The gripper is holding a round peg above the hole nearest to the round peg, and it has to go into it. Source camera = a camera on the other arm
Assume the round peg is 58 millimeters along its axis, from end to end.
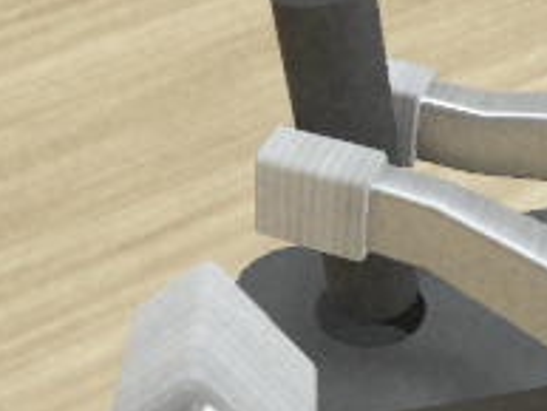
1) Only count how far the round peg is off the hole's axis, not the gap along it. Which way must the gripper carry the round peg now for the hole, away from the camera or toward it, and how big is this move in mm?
Toward the camera, 2.1 mm.

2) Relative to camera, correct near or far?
Near

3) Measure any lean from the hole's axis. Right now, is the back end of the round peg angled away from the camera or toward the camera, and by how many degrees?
Away from the camera, 2.2 degrees

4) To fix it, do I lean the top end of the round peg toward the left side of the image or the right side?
Right side

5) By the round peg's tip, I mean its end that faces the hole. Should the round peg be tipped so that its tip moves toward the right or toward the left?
Its tip should move toward the left.
